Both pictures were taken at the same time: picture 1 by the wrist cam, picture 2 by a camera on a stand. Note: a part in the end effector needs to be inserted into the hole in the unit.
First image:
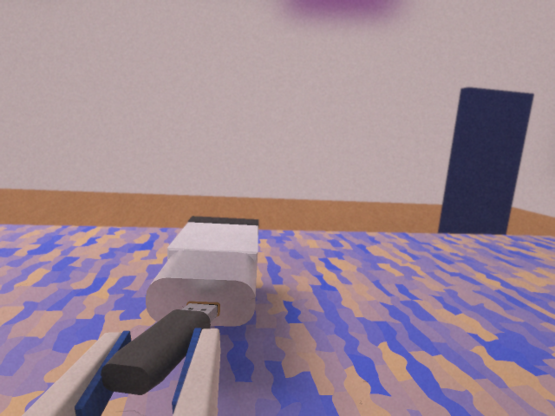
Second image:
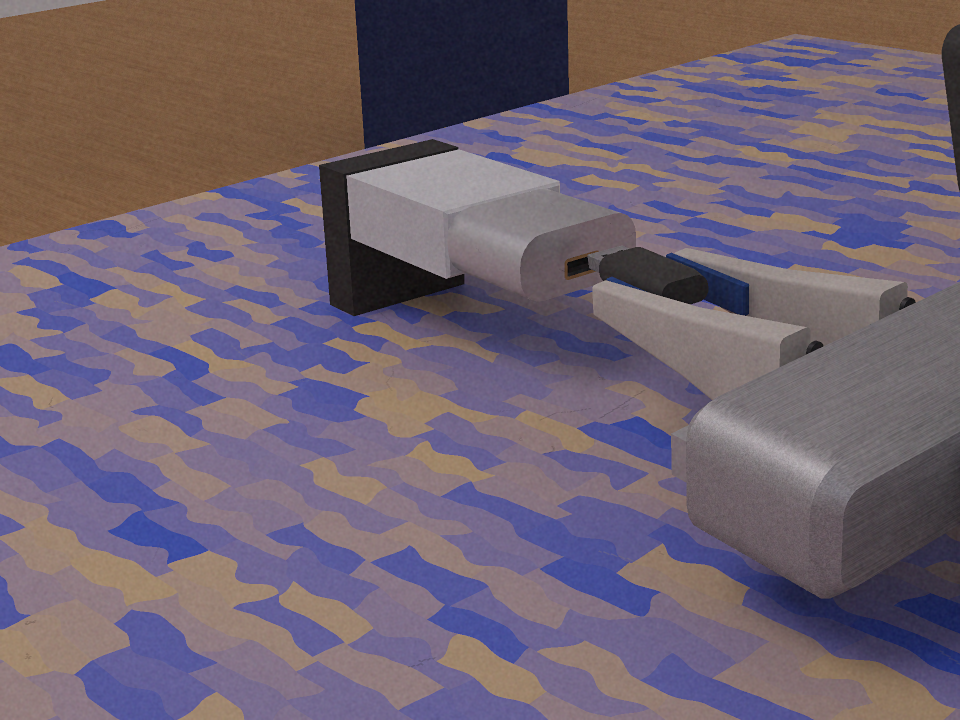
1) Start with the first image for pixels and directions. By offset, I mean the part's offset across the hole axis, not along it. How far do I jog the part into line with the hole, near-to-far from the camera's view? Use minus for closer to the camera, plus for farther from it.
+5 mm

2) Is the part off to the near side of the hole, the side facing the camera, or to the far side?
near

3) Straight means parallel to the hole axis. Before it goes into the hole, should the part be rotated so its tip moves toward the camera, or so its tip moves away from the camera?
It should be rotated so its tip moves toward the camera.

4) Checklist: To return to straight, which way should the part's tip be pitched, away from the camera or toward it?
The tip should be pitched 2° toward the camera.

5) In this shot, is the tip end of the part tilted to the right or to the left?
It's tilted to the right.

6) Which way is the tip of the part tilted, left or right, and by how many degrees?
Right, 16 degrees

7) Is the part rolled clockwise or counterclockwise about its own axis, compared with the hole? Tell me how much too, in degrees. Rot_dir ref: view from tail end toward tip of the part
counterclockwise, 4°
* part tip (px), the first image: (203,309)
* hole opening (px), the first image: (203,309)
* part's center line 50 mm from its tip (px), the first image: (125,378)
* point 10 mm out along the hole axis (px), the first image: (199,320)
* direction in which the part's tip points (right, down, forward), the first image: [0.20, -0.08, 0.98]
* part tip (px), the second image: (605,256)
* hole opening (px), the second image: (582,265)
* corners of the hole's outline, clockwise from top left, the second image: (567,262), (597,253), (597,267), (567,276)
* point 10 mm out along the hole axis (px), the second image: (603,273)
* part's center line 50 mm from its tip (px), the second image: (684,292)
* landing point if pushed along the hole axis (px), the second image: (585,249)
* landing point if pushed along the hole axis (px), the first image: (206,298)

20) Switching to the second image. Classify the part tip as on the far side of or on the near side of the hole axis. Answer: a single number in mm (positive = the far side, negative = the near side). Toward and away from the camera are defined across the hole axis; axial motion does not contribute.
-1

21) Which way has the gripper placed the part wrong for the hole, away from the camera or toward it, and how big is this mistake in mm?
Toward the camera, 1 mm.
